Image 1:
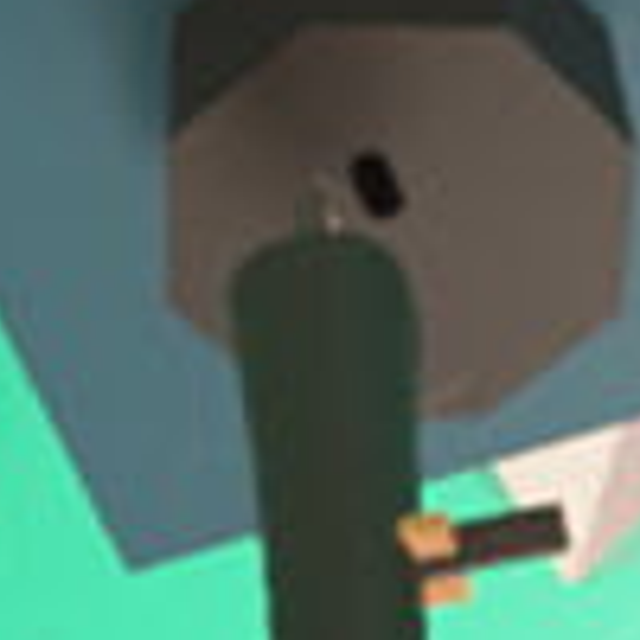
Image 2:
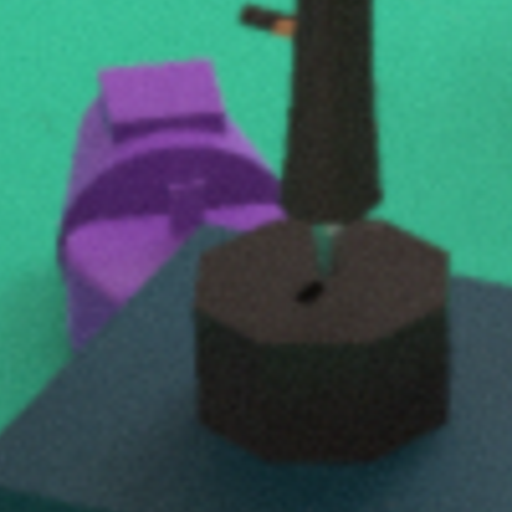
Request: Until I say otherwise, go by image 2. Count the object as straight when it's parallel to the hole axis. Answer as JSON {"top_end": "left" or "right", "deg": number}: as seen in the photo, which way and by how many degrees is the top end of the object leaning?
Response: {"top_end": "right", "deg": 3}

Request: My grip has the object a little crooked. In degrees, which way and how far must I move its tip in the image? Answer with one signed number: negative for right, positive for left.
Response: -3°

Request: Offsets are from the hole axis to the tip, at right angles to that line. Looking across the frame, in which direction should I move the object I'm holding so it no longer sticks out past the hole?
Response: To the left.

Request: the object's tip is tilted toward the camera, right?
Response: yes

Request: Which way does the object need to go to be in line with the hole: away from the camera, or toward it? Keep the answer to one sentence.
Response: It needs to go away from the camera.

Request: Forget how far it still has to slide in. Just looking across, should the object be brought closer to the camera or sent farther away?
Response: farther away

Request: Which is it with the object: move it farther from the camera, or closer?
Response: Move it farther from the camera, 2.9 mm.
